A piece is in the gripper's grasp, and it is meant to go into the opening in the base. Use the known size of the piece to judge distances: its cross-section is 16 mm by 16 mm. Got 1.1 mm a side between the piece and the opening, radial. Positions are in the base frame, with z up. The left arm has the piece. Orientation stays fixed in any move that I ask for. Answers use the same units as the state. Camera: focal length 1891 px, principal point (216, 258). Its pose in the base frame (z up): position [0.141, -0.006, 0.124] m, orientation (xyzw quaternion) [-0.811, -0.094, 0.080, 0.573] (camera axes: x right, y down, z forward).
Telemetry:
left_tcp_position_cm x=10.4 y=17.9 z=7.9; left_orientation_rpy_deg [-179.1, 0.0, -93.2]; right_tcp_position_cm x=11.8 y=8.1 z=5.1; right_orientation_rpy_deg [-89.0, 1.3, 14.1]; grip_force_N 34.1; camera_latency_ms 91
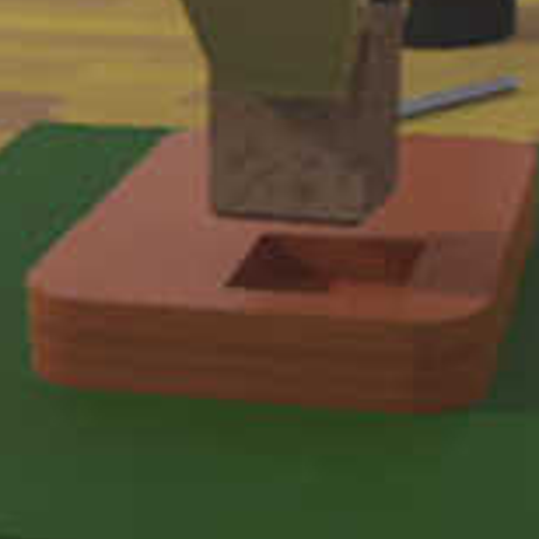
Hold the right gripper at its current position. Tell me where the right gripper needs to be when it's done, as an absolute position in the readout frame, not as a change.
x=11.8 y=8.1 z=5.1
